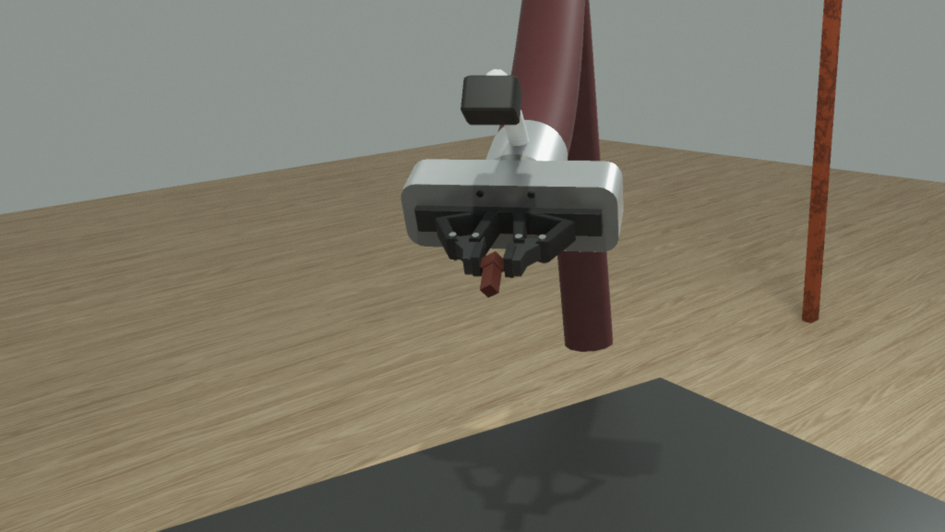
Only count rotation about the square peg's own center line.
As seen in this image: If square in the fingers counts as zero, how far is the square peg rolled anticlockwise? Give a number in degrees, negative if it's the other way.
+31.3
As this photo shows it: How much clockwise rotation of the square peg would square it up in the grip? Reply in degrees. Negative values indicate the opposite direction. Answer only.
+31.3
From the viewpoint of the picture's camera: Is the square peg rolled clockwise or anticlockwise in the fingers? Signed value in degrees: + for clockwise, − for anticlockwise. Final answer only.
-31.3
